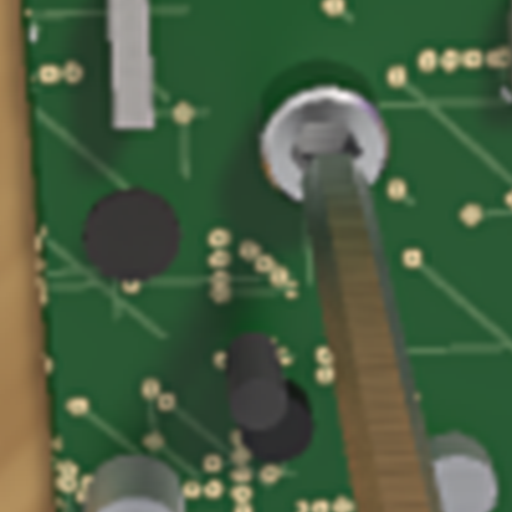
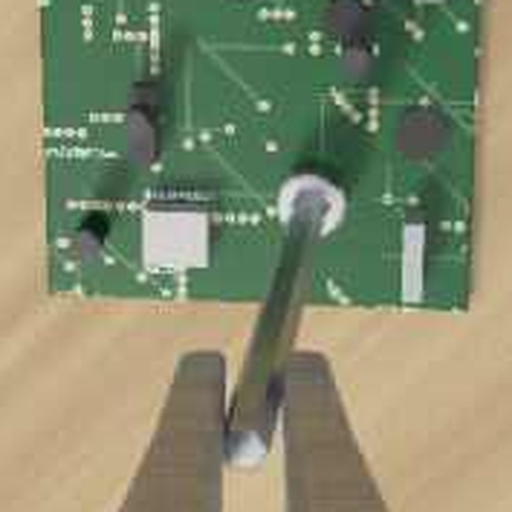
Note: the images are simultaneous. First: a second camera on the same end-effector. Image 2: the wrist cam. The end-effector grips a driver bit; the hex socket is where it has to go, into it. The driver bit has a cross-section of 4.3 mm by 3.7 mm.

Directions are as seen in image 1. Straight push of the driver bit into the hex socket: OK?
Yes. It's lined up and straight, so push it straight in.
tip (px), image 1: (333, 178)
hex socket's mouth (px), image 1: (326, 152)
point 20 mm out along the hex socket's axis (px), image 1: (352, 278)
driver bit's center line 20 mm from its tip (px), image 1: (360, 315)
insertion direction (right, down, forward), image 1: [-0.11, -0.46, 0.88]
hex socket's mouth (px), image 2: (310, 206)
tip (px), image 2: (306, 218)
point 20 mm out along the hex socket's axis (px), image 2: (295, 260)
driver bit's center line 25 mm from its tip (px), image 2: (286, 289)
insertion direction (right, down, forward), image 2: [0.11, -0.26, 0.96]
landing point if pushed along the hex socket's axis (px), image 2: (309, 206)
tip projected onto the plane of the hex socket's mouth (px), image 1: (327, 151)
